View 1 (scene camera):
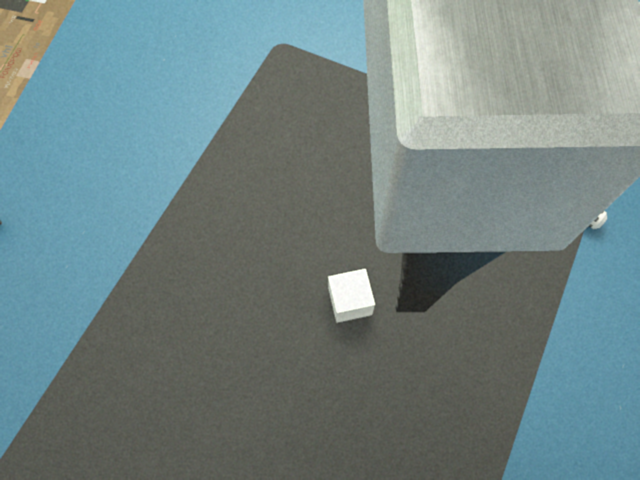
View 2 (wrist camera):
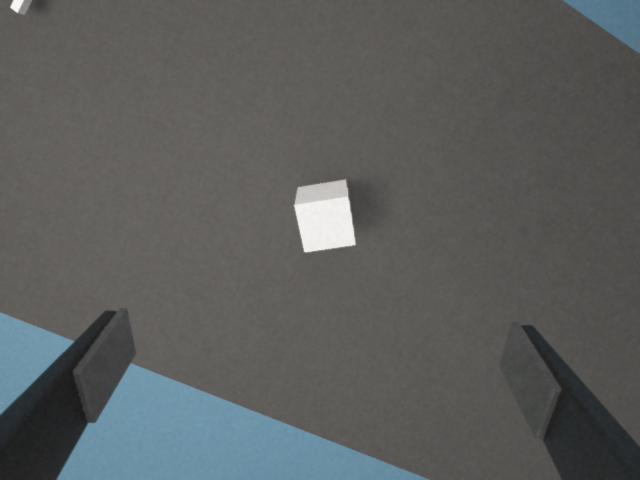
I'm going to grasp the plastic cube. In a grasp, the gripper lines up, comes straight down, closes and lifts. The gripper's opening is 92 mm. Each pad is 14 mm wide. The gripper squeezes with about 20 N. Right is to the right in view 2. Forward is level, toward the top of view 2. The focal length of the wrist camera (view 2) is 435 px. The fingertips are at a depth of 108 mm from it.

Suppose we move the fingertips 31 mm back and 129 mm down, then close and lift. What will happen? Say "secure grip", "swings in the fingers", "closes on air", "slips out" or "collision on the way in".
secure grip

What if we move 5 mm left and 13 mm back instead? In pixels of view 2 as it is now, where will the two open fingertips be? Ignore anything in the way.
(122, 369) and (475, 382)

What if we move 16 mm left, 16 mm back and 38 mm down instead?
(141, 298) and (408, 307)

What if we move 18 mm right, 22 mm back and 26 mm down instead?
(232, 334) and (517, 344)

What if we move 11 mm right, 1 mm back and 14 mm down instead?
(193, 300) and (525, 312)

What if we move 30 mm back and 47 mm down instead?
(198, 315) and (443, 324)

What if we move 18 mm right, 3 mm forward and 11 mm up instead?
(189, 351) and (604, 365)

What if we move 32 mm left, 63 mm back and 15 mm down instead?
(92, 450) and (360, 460)

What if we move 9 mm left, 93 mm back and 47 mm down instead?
(196, 434) and (405, 442)
